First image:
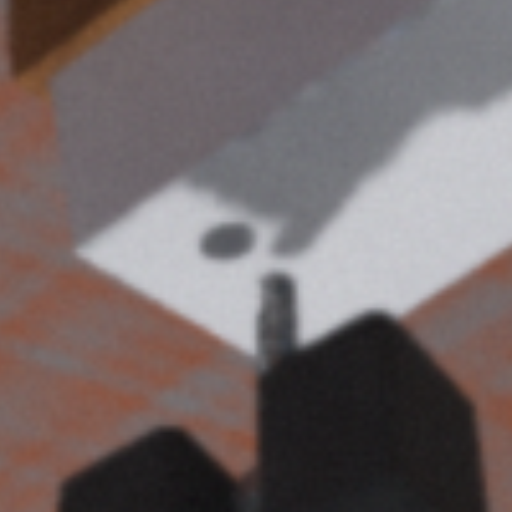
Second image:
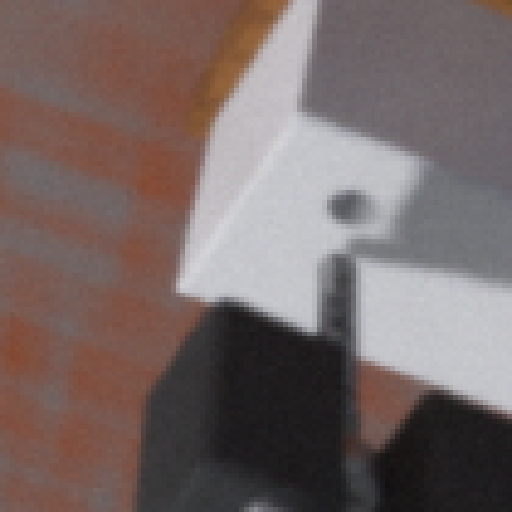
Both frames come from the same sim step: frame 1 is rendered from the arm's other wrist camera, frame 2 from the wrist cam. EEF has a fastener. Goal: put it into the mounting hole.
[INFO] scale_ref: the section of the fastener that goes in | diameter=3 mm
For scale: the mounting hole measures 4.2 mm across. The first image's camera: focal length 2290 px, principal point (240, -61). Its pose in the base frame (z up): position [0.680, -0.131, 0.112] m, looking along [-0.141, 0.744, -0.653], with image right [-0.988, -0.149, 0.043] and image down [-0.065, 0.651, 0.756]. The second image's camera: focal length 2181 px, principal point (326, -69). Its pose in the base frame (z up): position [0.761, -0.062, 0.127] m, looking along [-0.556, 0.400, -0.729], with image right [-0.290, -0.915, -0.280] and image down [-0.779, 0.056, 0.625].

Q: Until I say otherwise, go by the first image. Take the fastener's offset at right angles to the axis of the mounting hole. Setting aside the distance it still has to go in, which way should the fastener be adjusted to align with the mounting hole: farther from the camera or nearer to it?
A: Nearer

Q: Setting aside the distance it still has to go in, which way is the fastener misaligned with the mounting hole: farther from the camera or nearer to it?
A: Farther

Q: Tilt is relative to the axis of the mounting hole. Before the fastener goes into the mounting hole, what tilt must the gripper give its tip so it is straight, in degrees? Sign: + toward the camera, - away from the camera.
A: +14.3°

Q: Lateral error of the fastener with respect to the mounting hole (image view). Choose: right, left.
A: Right

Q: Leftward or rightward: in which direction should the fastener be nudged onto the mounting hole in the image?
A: Leftward
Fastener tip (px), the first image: (276, 286)
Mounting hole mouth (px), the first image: (228, 241)
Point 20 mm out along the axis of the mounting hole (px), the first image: (281, 485)
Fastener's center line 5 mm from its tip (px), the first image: (277, 333)
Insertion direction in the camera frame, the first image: [-0.17, -0.67, 0.72]
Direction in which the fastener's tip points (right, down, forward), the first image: [0.00, -0.50, 0.86]
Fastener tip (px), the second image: (337, 266)
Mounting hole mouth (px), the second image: (355, 209)
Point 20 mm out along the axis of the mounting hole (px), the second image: (317, 449)
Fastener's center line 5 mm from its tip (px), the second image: (337, 311)
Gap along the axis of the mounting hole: 2 mm
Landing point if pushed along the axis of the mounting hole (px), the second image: (341, 240)
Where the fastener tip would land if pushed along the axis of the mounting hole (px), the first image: (270, 259)

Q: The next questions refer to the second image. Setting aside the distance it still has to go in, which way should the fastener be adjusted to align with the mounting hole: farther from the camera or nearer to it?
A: Nearer

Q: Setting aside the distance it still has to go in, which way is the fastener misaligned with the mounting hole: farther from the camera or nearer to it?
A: Farther
